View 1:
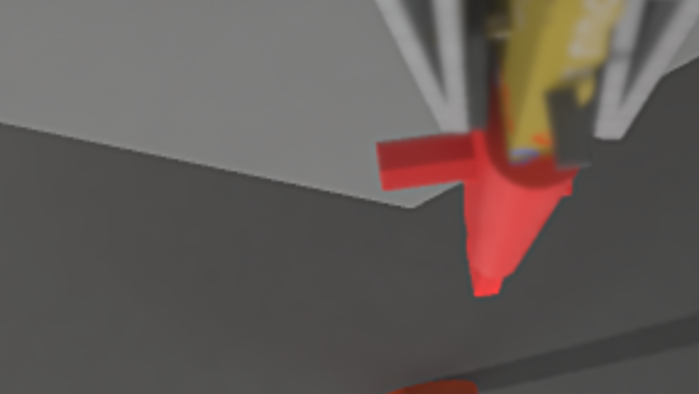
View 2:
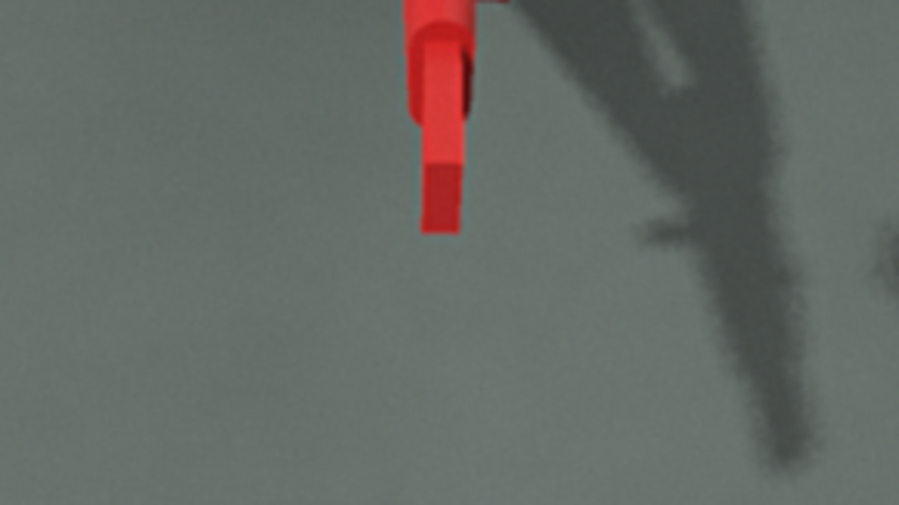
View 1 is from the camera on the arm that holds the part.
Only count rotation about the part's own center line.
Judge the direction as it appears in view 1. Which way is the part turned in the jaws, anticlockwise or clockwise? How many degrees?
anticlockwise, 13°

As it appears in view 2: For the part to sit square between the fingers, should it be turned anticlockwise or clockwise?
anticlockwise

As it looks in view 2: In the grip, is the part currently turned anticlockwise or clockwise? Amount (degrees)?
clockwise, 13°
